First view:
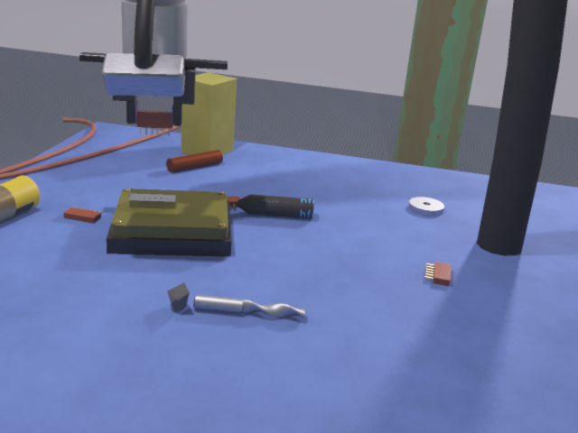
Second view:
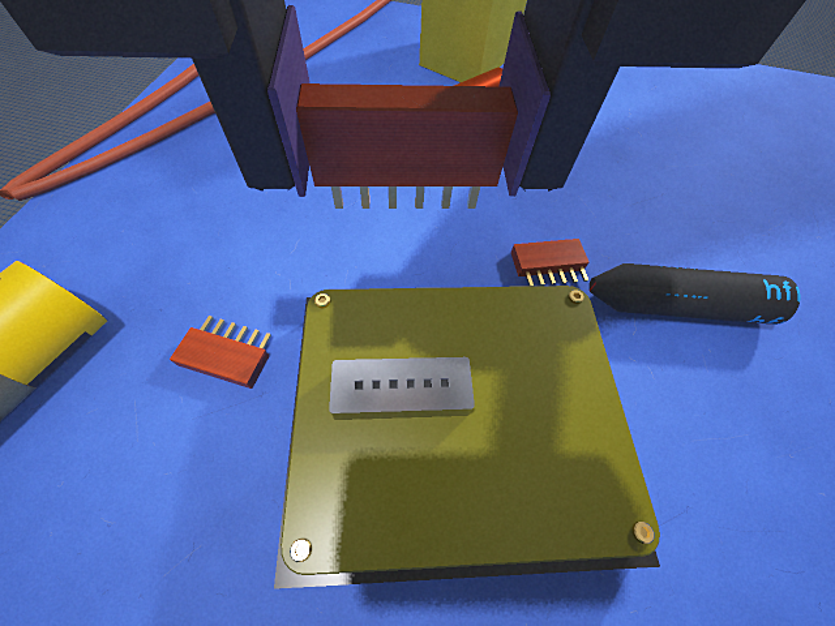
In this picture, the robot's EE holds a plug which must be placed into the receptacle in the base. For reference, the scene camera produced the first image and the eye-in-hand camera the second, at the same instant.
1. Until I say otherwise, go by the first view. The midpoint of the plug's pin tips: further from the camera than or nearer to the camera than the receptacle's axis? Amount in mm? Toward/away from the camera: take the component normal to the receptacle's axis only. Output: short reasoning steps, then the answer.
The first view: bottom at (154, 134), receptacle at (152, 197)
The second view: bottom at (405, 205), receptacle at (402, 383)
Let g be the gap along the axis, d the offset away from the first view's camera, and s the offset to the right in the first view
s ≈ 2.0 mm
In the first view it looks 57.4 mm out along the axis: 0.92 g + 0.39 d = 57.4
In the second view it looks 33.8 mm out along the axis: 0.33 g + 0.94 d + 0.11 s = 33.8
Solving: g = 55.5 mm, d = 16.2 mm
=> further, 16.2 mm
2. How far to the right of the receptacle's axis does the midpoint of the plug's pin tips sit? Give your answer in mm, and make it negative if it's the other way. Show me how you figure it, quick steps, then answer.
Bottom at (154, 134), receptacle at (152, 197)
Gap along the axis ≈ 55.4 mm
Pushed straight in, it lands at (154, 190)
Its miss has a component of 2.2 px to the right
Scale that way ≈ 1.09 px/mm
Offset = 2.2 / 1.09 = 2.0 mm
=> +2.0
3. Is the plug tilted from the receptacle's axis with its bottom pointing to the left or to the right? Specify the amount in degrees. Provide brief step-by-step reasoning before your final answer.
Bottom at (154, 134)
20 mm back along its center line: (154, 113)
If it were straight, that would be at (154, 113)
The difference has a component of 0.0 px to the left
At about 1.13 px/mm, that's 0.0 / 1.13 = 0.0 mm
Its back end leans asin(0.0 / 20) = 0° that way
=> 0°
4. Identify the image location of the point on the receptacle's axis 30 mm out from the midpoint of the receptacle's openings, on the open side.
(152, 167)
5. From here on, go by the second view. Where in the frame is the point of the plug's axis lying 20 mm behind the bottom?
(408, 107)
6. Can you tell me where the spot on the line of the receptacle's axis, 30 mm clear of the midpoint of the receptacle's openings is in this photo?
(403, 339)
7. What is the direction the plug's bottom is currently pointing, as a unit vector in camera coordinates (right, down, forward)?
[-0.04, 0.49, 0.87]
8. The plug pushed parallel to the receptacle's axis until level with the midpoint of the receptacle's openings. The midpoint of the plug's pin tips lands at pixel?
(403, 333)
